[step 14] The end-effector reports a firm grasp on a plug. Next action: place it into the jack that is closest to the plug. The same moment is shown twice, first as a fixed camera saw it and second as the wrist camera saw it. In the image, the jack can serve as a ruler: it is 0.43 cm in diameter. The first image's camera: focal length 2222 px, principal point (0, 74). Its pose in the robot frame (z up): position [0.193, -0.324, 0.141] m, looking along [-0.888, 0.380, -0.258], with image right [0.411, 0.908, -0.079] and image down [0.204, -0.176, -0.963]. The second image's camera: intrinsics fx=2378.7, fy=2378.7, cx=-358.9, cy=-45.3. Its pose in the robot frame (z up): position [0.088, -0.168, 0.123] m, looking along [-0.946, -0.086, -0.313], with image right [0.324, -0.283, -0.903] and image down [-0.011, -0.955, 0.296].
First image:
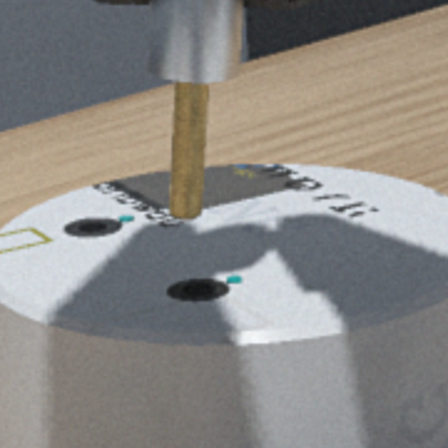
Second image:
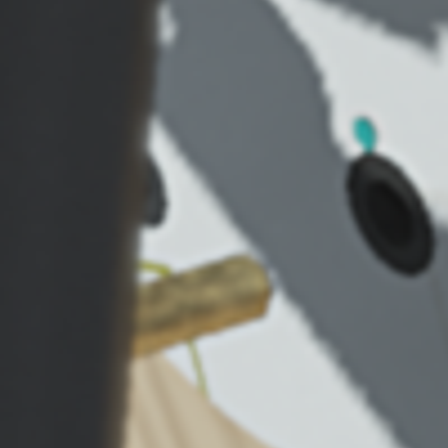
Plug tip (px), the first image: (185, 216)
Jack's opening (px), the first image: (198, 290)
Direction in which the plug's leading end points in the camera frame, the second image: [0.91, -0.20, 0.37]
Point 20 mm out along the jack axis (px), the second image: (97, 333)
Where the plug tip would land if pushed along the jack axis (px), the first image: (189, 290)
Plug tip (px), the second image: (257, 283)
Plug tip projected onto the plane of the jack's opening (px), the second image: (390, 229)
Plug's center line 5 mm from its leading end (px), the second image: (184, 306)
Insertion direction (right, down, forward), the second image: [0.90, -0.30, 0.31]
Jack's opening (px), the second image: (390, 213)
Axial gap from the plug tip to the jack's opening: 9.4 mm
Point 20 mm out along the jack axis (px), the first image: (188, 130)
